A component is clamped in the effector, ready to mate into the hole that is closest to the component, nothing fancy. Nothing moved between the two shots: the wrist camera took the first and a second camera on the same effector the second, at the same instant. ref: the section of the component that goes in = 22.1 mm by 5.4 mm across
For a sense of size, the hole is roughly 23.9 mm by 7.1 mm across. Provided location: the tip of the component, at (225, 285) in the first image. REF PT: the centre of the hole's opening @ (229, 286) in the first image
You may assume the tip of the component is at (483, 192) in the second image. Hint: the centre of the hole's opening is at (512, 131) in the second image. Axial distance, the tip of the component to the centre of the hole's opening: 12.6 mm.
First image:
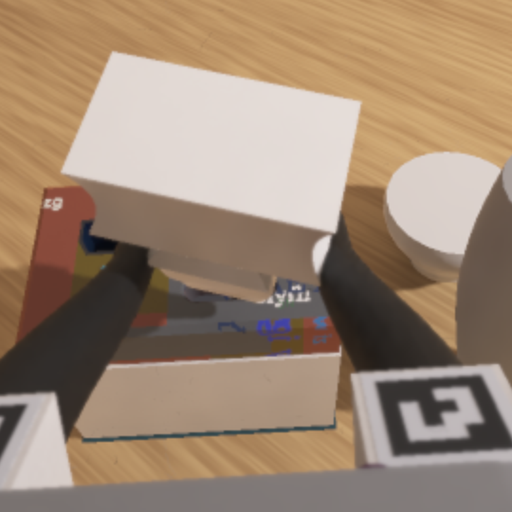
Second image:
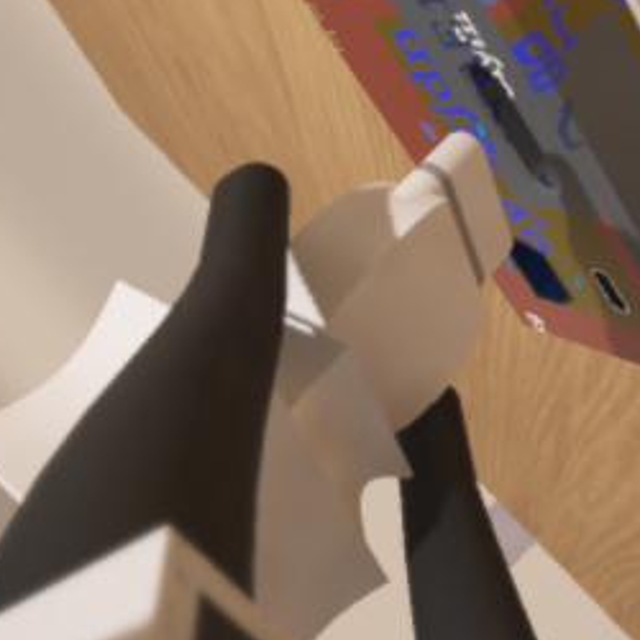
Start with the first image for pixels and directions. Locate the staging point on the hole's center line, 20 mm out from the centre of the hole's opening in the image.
(222, 246)
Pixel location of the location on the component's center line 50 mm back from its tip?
(219, 189)
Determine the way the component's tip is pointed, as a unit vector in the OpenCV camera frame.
[-0.02, 0.49, 0.87]
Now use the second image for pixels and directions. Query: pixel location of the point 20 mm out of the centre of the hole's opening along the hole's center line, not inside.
(421, 223)
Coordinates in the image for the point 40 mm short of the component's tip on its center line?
(290, 403)
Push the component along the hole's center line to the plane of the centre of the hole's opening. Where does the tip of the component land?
(541, 133)
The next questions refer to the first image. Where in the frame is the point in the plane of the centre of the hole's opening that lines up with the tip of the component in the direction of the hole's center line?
(229, 308)
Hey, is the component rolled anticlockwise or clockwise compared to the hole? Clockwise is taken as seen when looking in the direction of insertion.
Clockwise
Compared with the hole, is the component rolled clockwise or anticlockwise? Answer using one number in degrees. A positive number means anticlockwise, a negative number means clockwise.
-15.3
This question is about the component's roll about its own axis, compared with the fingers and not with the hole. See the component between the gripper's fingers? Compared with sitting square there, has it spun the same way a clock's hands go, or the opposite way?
It has spun the same way as a clock's hands, by 15.8°.
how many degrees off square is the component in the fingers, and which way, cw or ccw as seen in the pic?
15.8° cw
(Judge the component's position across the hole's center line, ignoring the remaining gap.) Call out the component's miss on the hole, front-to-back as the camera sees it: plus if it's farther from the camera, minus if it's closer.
-6.3 mm
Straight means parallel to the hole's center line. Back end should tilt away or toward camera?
away
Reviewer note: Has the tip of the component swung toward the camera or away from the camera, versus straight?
The tip has swung 9.0° away from the camera.
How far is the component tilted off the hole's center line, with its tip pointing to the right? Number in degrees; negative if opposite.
-2.2
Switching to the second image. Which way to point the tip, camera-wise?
Toward the camera.
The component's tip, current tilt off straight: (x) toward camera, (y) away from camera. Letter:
y
